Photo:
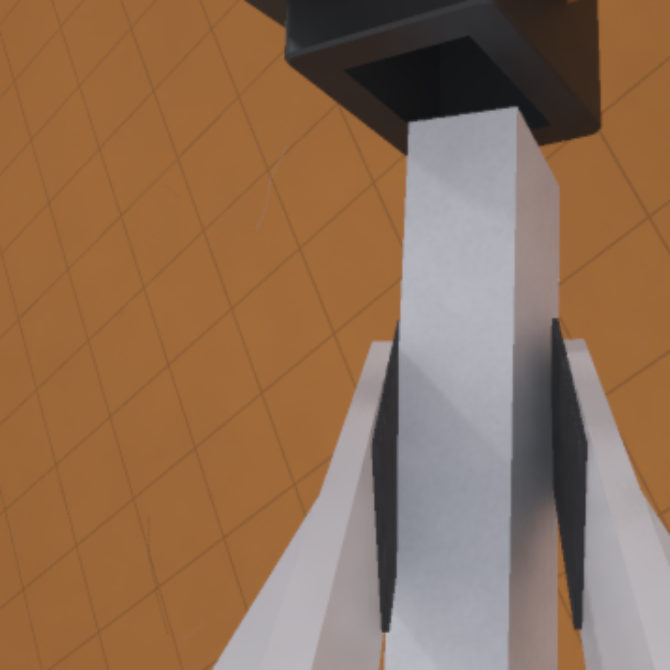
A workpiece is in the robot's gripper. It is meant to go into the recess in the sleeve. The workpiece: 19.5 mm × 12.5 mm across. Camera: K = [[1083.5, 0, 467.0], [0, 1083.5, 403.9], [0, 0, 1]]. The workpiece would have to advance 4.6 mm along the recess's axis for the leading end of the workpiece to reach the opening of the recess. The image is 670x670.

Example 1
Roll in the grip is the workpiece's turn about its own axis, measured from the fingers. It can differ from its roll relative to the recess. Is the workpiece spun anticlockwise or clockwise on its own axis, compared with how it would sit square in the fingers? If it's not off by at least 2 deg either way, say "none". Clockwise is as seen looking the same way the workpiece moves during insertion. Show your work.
Across its tip, its midline runs from (438,162) to (539,148)
Square in the fingers, that would run from (435,154) to (541,156)
So it's rolled about 17° anticlockwise
Answer: Anticlockwise
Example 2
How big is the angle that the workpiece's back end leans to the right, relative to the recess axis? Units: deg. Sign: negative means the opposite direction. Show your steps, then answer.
Tip at (488,155)
50 mm back along its center line: (478,581)
If it were straight, that would be at (491,584)
The difference has a component of 13.2 px to the left
At about 9.33 px/mm, that's 13.2 / 9.33 = 1.4 mm
Its back end leans asin(1.4 / 50) = 2° that way, so its tip points to the right
Answer: -2
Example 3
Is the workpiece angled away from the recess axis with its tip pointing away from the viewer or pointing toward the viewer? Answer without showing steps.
Away
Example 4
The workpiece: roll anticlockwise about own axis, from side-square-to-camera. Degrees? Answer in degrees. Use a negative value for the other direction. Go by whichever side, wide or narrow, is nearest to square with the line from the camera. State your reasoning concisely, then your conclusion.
Across its tip, its midline runs from (438,162) to (539,148)
Square to the camera, that would run from (435,154) to (541,156)
So it's rolled about 18° anticlockwise
Answer: 18
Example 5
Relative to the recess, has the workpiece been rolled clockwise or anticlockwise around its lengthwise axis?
Clockwise
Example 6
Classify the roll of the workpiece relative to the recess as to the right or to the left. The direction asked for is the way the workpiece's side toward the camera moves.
Right
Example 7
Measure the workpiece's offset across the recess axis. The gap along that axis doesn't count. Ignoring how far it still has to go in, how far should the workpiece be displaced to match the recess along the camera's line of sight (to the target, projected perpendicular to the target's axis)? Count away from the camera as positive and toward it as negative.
-5.0 mm
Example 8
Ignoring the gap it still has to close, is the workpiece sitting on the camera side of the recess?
No
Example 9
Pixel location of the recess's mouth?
(453,99)
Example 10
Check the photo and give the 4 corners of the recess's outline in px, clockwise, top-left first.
(342,69), (469,35), (552,125), (439,150)
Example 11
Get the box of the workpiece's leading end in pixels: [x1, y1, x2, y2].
[409, 105, 559, 197]
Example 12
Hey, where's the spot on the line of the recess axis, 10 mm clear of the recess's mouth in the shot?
(452,180)
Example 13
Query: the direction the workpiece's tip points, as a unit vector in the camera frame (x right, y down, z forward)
[0.03, -0.96, 0.26]
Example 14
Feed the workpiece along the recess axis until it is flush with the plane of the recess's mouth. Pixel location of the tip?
(488,119)
